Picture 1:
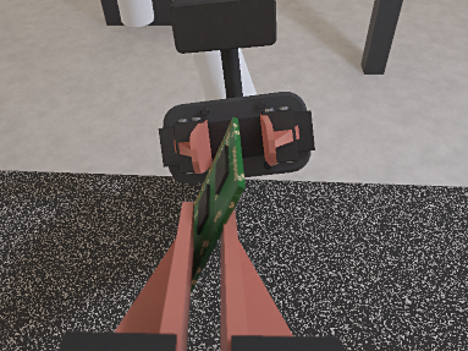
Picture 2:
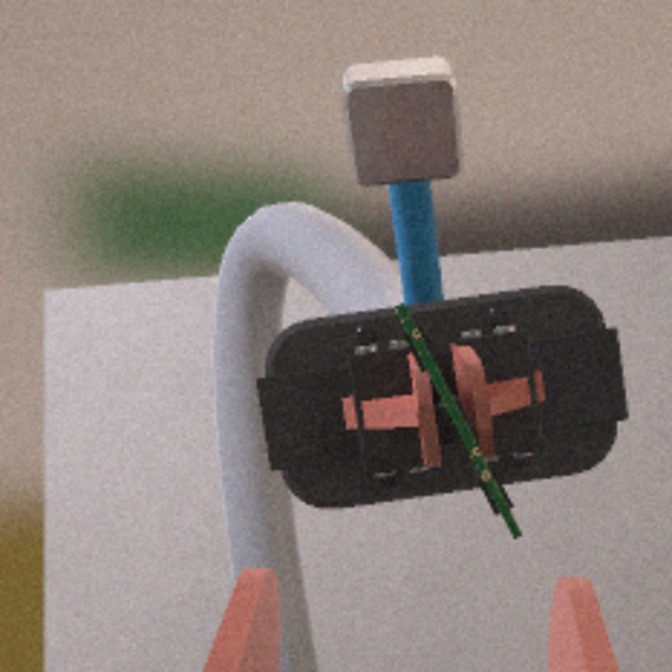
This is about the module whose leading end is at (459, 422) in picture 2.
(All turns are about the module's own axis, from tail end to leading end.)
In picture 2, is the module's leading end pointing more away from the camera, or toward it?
toward

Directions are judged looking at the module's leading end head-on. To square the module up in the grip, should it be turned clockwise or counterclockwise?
clockwise

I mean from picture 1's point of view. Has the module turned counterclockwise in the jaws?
no

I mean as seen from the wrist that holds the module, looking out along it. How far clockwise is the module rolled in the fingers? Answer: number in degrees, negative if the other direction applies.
+19
